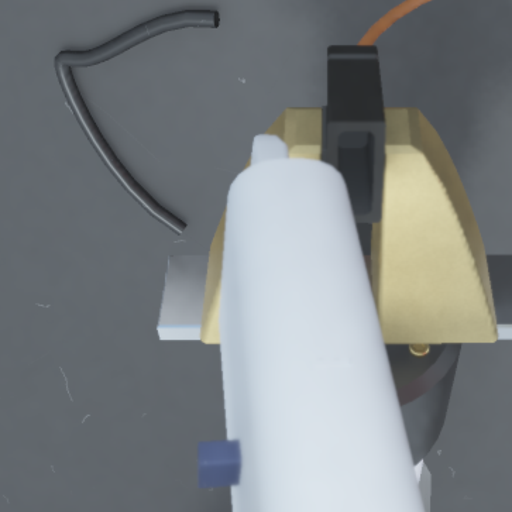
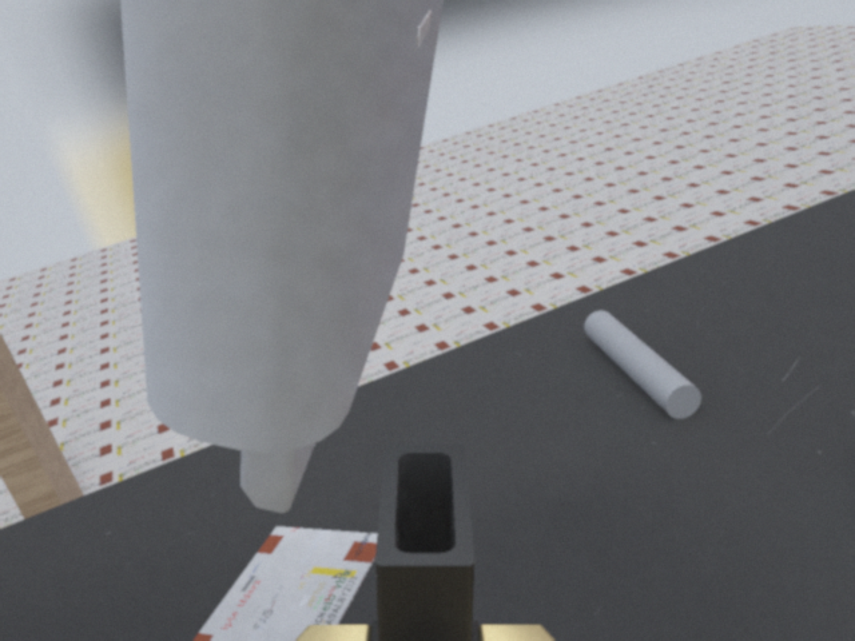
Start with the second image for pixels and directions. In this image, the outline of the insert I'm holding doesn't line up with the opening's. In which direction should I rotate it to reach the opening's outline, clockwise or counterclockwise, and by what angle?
Counterclockwise, 7.5°.
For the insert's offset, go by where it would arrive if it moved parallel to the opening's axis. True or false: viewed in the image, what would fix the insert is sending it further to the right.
True
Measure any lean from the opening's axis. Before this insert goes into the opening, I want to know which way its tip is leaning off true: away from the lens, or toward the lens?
Away from the lens
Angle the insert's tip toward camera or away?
toward
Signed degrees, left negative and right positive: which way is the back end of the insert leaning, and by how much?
+7.6°
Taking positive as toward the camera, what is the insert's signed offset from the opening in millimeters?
-5 mm
